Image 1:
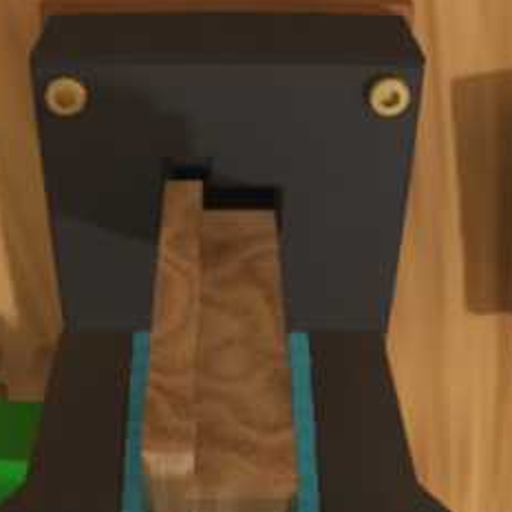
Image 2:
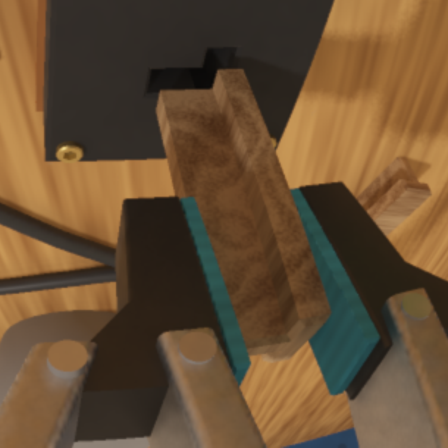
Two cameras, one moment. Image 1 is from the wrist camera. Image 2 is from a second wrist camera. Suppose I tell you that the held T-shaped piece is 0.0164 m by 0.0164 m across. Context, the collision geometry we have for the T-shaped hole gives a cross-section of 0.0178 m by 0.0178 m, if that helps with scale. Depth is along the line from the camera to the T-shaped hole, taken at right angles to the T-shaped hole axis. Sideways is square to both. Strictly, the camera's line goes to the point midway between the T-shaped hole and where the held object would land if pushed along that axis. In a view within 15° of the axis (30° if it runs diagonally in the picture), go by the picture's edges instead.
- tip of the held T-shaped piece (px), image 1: (220, 222)
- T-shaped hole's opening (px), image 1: (222, 208)
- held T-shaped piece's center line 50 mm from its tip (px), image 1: (220, 471)
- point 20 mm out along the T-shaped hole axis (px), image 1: (222, 285)
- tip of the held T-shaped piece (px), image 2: (195, 96)
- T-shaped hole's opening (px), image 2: (190, 82)
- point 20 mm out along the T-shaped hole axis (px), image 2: (211, 154)
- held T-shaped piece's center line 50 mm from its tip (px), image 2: (256, 318)
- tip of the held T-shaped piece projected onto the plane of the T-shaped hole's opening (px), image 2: (191, 82)
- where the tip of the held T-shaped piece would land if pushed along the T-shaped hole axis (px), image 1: (220, 208)
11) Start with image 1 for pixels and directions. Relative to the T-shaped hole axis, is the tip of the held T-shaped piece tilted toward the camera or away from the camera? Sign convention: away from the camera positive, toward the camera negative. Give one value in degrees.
0
